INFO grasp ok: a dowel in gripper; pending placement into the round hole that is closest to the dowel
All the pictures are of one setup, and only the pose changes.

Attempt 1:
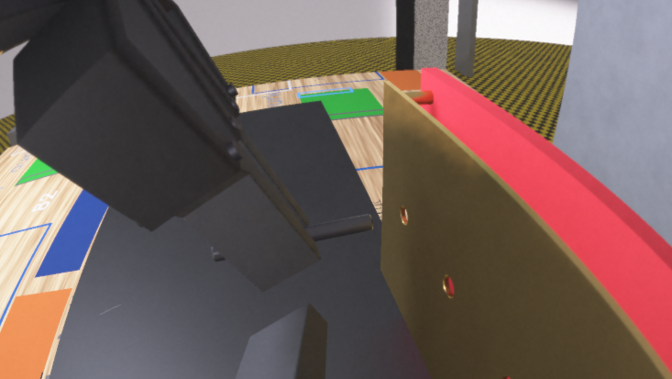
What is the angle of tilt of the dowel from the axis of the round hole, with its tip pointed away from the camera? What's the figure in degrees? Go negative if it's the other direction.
0
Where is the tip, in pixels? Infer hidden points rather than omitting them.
(371, 221)
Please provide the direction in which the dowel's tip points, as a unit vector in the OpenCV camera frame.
[0.97, -0.20, 0.16]
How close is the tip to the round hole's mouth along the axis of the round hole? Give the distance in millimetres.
11.9 mm

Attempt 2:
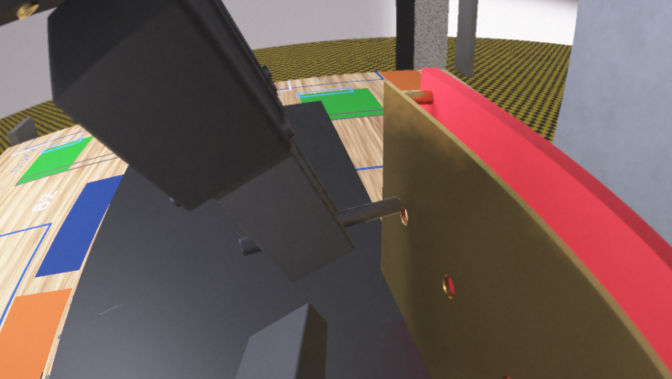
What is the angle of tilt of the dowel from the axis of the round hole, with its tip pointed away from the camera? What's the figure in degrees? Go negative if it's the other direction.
+2
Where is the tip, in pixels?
(399, 204)
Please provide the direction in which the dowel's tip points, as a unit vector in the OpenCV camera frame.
[0.94, -0.27, 0.20]
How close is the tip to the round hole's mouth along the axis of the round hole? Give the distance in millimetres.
2.1 mm

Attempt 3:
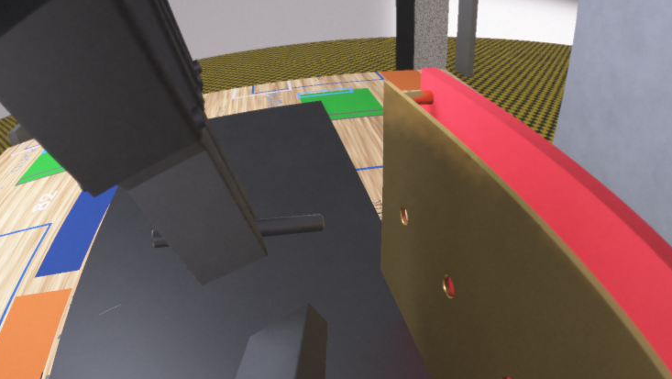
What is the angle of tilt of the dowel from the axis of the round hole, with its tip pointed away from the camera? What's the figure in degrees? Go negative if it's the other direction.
+11
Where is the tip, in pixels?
(322, 222)
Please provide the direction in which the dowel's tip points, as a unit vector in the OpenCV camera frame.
[0.93, -0.10, 0.34]
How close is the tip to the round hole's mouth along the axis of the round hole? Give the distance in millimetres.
28.7 mm

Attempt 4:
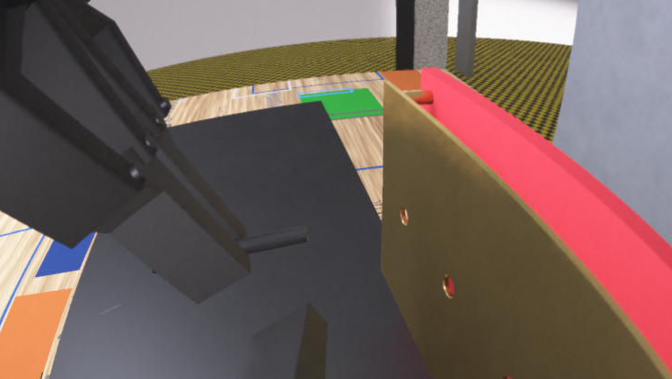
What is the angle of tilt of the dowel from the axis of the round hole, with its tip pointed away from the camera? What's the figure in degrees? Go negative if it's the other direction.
0
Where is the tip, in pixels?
(307, 233)
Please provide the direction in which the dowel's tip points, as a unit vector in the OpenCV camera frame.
[0.97, -0.20, 0.16]
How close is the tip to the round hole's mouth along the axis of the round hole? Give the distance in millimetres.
34.0 mm

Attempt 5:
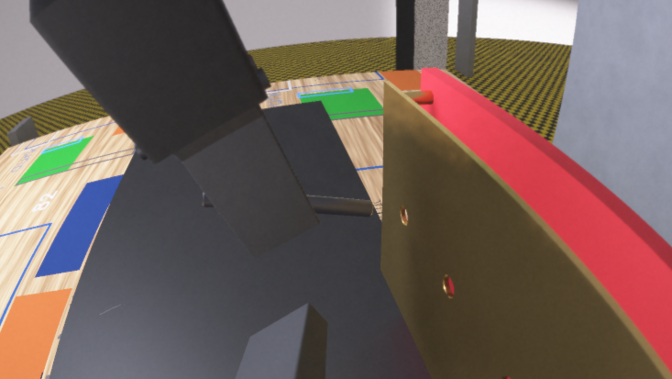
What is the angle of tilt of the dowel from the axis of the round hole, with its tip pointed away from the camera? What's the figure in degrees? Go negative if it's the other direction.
+9
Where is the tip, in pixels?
(370, 208)
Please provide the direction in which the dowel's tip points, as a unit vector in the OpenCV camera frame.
[0.95, 0.04, 0.32]
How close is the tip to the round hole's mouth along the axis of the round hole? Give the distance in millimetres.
12.1 mm

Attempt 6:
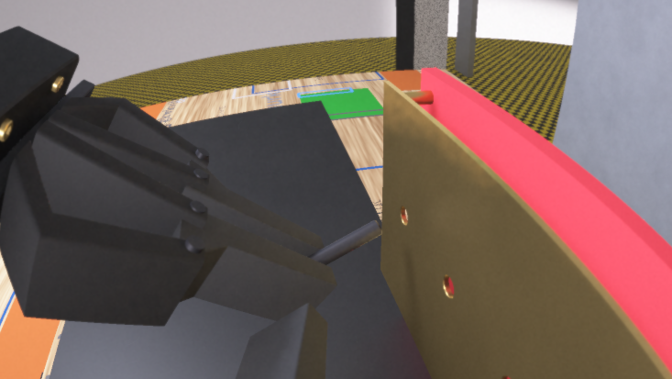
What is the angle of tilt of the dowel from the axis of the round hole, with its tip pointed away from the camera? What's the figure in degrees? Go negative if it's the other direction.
-6
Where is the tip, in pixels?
(379, 226)
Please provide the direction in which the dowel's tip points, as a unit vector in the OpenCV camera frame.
[0.87, -0.48, 0.05]
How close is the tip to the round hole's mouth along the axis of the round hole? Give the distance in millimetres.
9.0 mm

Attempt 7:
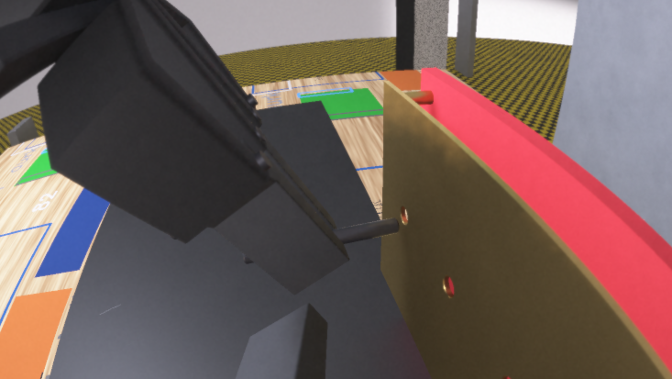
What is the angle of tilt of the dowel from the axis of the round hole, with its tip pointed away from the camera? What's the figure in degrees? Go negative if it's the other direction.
0
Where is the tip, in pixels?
(397, 225)
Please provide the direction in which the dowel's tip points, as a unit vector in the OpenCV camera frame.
[0.97, -0.20, 0.16]
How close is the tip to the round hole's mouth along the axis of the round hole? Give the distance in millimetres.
2.4 mm
